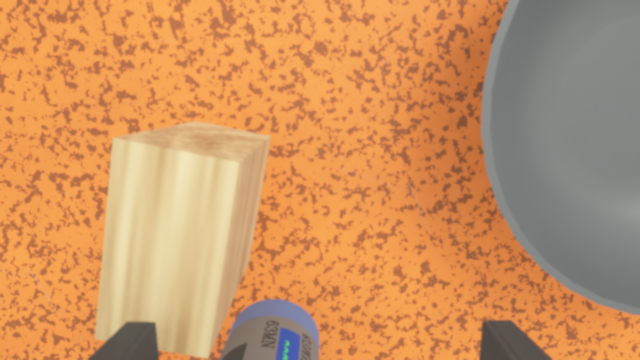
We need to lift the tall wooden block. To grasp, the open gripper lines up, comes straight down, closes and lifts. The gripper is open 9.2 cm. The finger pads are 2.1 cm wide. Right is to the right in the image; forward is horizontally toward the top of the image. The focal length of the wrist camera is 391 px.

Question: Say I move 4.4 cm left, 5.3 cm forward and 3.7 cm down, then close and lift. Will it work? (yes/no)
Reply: yes

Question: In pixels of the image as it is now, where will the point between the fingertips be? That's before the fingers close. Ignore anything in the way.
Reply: (194, 152)

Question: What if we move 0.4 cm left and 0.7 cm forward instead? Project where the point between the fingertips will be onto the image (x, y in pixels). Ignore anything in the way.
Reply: (304, 329)

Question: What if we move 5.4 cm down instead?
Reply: (319, 271)

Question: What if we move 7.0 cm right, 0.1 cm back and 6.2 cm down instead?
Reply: (476, 265)

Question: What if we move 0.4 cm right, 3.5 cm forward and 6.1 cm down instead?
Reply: (329, 185)

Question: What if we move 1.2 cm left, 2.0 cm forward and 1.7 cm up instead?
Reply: (267, 321)
